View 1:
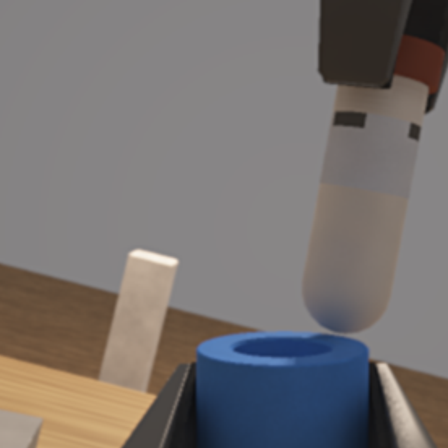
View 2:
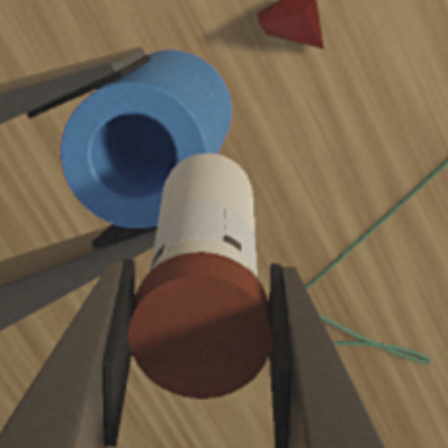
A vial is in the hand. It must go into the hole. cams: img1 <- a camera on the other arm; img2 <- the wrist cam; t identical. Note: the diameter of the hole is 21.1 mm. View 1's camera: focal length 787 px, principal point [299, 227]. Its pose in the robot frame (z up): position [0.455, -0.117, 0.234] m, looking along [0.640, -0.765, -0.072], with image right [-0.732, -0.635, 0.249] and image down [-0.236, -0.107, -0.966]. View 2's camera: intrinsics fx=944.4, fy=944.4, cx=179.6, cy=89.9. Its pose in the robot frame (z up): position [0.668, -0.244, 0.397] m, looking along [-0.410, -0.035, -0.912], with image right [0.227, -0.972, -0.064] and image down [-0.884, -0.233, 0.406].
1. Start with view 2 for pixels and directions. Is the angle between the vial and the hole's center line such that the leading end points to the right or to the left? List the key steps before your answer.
Leading end at [208, 179]
50 mm back along its center line: [202, 289]
If it were straight, that would be at [175, 252]
The difference has a component of 27.0 px to the right
At about 5.28 px/mm, that's 27.0 / 5.28 = 5.1 mm
Its rear end leans asin(5.1 / 50) = 6° that way, so its leading end points to the left
Answer: left
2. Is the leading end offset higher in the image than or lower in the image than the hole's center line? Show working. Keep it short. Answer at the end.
Leading end at [208, 179], hole at [132, 156]
Gap along the axis ≈ 0.5 mm
Pushed straight in, it lands at [208, 179]
Its miss has a component of 19.4 px toward the bottom of the picture
Scale that way ≈ 4.04 px/mm
Offset = 19.4 / 4.04 = 4.8 mm
Answer: lower
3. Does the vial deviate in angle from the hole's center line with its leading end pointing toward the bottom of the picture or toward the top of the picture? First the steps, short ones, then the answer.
Leading end at [208, 179]
50 mm back along its center line: [202, 289]
If it were straight, that would be at [175, 252]
The difference has a component of 37.3 px toward the bottom of the picture
At about 5.06 px/mm, that's 37.3 / 5.06 = 7.4 mm
Its rear end leans asin(7.4 / 50) = 9° that way, so its leading end points toward the top of the picture
Answer: up
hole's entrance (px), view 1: [282, 346]
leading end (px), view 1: [338, 331]
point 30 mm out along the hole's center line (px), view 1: [282, 203]
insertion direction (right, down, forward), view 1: [0.00, 1.00, 0.05]
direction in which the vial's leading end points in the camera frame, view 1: [-0.18, 0.98, 0.02]
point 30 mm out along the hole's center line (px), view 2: [103, 192]
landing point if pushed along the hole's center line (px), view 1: [338, 333]
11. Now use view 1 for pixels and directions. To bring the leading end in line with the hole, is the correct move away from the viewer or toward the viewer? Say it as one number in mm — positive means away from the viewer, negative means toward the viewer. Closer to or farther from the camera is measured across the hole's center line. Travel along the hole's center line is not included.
-14.7
